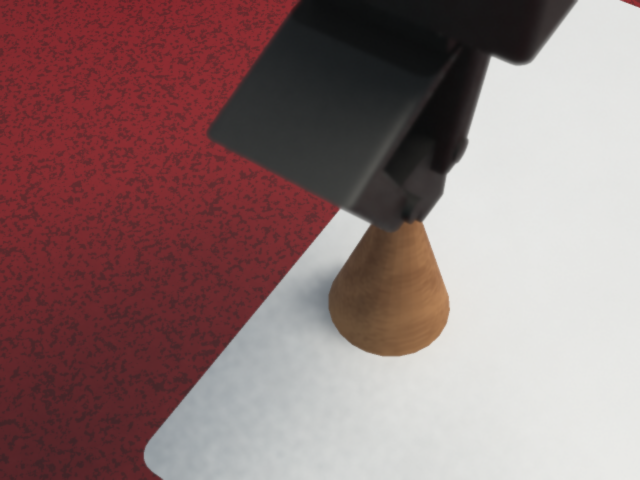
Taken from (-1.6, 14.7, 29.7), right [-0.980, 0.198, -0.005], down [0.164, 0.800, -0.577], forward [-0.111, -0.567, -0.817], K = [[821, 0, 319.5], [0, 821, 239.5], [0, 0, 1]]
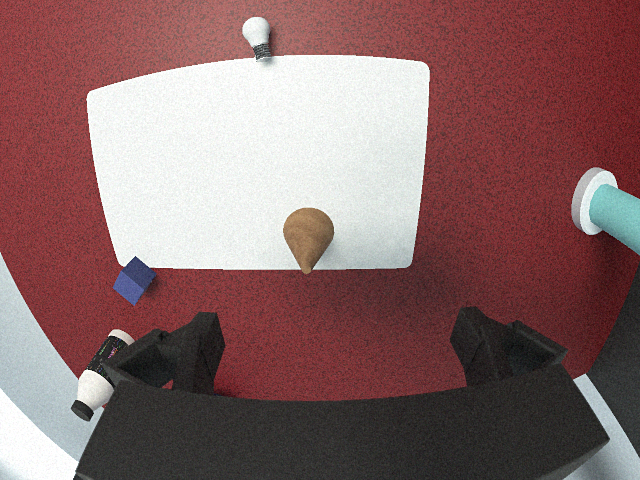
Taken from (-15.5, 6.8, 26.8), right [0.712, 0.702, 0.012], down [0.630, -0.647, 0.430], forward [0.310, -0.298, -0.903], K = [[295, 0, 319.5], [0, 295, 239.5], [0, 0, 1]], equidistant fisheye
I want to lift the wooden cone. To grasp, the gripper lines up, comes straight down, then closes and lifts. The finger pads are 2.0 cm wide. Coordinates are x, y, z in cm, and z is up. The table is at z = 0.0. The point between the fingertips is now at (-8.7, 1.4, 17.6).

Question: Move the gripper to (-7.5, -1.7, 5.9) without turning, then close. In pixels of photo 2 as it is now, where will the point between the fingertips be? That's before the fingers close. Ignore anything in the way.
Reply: (313, 259)

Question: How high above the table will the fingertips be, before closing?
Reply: 5.9 cm

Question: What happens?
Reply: It's held firmly, and lifts cleanly.

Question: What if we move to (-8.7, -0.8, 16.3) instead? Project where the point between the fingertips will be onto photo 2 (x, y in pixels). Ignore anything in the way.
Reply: (307, 337)

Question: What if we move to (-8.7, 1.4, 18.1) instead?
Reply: (342, 340)

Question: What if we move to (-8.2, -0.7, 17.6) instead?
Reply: (315, 361)

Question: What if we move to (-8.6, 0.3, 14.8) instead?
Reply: (324, 306)
